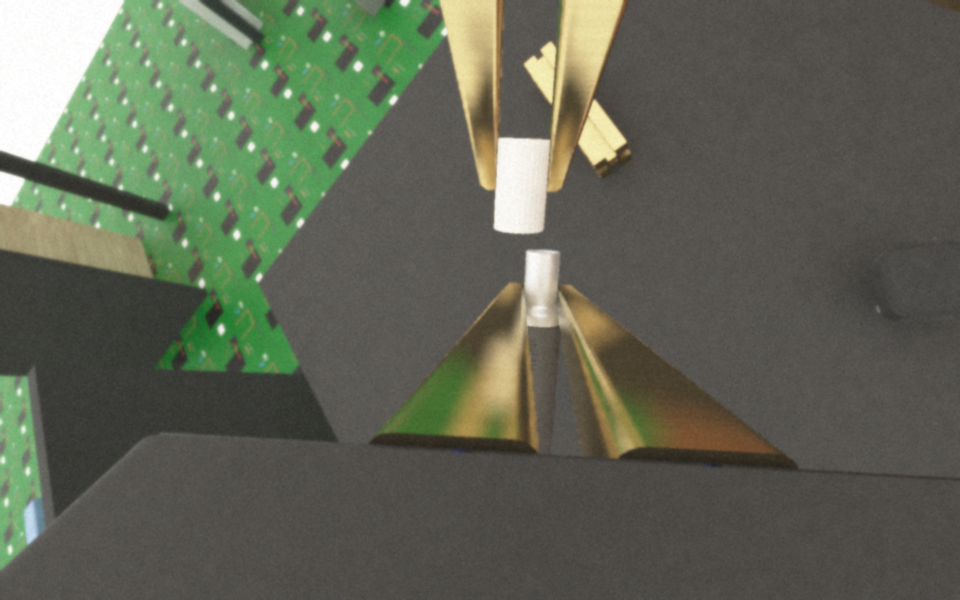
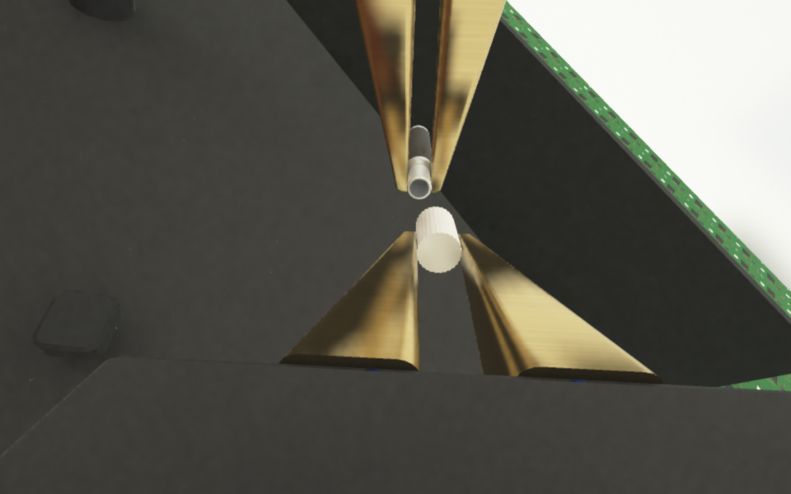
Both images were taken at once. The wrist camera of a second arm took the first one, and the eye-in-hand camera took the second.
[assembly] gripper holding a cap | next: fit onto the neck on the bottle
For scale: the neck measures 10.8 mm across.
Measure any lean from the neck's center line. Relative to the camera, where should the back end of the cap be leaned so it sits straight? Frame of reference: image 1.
Away from the camera
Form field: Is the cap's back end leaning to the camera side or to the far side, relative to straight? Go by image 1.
The back end leans 6.4° to the camera side.
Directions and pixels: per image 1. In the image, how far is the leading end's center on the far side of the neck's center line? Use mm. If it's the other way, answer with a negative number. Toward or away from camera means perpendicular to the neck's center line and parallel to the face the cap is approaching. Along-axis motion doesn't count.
14
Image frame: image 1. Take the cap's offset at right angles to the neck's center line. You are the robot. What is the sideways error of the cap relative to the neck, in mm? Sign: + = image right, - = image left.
-9 mm
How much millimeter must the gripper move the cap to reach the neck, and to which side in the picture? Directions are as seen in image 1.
9 mm to the right
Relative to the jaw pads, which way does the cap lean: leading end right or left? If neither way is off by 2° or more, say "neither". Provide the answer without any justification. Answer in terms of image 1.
neither
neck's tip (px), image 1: [543, 251]
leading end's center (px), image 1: [518, 228]
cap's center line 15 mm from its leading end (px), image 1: [521, 184]
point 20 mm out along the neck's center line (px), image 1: [547, 187]
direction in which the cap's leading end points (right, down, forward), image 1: [-0.03, 0.94, 0.34]
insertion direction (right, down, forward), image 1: [-0.03, 0.97, 0.23]
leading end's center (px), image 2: [434, 224]
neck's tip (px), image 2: [419, 188]
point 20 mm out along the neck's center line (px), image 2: [419, 207]
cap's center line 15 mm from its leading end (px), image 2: [436, 237]
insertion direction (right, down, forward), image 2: [0.05, -0.52, 0.85]
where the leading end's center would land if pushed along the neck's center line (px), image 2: [434, 218]
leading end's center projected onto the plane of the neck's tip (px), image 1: [517, 246]
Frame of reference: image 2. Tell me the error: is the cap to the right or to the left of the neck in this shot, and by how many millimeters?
To the right, 6 millimeters
